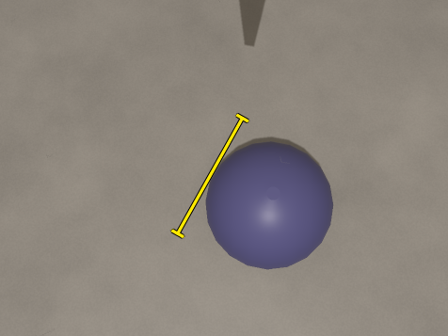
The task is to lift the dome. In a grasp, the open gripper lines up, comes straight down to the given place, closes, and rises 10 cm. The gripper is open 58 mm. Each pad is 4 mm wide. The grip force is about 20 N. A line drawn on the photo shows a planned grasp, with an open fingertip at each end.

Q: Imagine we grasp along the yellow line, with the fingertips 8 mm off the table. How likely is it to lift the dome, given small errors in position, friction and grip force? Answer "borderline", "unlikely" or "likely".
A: unlikely
